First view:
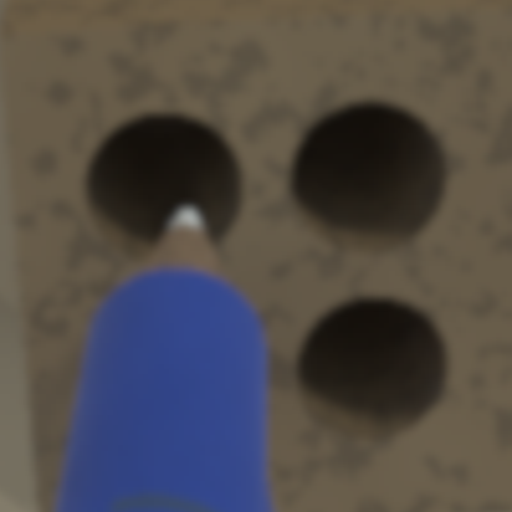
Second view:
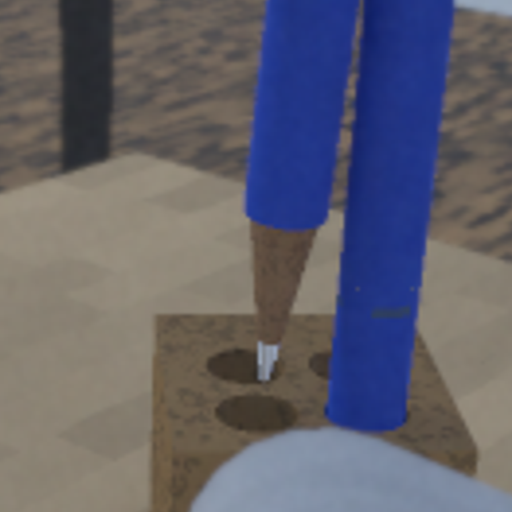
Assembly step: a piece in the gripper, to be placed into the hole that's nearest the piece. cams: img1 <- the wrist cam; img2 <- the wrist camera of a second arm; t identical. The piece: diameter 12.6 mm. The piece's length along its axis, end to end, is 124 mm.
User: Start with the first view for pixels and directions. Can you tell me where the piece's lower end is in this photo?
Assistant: (188, 215)

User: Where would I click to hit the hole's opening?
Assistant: (164, 188)

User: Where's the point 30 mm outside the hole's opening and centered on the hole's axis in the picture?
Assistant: (179, 304)

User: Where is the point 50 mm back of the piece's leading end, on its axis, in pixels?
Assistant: (163, 490)

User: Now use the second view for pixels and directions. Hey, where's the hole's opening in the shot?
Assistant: (257, 413)

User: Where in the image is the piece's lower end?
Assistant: (263, 379)

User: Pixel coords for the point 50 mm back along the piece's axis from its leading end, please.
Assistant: (304, 70)

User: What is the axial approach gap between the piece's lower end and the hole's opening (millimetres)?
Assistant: 5.2 mm

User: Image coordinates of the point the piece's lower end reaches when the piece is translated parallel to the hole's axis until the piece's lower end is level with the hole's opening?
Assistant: (262, 408)

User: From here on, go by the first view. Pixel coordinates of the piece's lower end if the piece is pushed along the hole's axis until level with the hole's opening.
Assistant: (185, 198)

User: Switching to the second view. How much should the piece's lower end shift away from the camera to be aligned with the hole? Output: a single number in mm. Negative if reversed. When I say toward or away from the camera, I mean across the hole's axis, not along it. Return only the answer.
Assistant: -1.8

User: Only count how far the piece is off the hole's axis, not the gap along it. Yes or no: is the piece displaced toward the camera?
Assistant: No

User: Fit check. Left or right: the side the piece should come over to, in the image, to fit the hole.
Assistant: Left

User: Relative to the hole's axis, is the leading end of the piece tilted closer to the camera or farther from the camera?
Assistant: Farther

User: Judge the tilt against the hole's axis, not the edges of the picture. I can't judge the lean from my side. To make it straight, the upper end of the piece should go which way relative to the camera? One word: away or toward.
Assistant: away

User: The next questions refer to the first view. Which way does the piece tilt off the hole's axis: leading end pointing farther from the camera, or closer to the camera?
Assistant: Closer

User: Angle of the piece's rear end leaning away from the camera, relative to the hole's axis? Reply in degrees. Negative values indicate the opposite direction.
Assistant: +2
